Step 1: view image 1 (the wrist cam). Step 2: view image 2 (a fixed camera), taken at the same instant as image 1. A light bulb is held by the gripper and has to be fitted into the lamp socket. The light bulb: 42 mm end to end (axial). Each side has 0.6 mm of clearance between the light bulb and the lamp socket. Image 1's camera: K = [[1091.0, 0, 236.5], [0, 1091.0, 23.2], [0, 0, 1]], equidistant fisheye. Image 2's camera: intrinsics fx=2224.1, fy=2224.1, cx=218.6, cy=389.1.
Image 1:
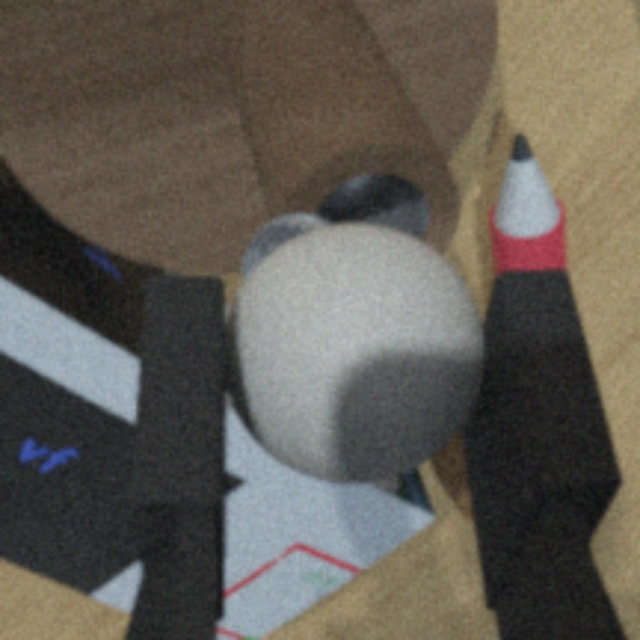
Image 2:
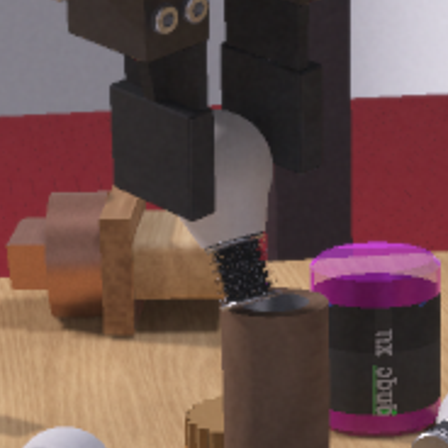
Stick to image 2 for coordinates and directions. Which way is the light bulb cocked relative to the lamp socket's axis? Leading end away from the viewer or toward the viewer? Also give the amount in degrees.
16 degrees toward
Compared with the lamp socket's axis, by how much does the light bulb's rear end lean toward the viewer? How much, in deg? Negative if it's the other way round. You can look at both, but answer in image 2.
-16
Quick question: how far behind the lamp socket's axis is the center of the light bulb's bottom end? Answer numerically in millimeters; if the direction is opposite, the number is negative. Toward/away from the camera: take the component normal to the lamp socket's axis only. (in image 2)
-9.1
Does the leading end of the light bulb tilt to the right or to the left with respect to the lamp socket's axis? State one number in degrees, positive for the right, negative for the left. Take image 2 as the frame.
15
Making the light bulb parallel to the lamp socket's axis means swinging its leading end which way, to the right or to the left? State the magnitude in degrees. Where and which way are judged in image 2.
15 degrees left
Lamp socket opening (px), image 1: x=370, y=224
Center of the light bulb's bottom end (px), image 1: x=296, y=264
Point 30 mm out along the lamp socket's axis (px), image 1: x=440, y=394
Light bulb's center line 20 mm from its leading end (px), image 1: x=331, y=320
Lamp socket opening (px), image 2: x=274, y=302
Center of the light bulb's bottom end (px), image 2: x=251, y=303
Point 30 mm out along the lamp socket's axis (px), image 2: x=271, y=167
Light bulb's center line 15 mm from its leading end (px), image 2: x=232, y=235
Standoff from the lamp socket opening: 2.5 mm
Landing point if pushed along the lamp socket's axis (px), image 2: x=251, y=314
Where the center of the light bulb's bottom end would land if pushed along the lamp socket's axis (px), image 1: x=292, y=252
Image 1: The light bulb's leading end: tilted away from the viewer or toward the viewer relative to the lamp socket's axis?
Away
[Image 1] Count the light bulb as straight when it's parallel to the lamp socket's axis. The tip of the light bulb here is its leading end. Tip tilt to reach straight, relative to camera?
21° toward the camera.
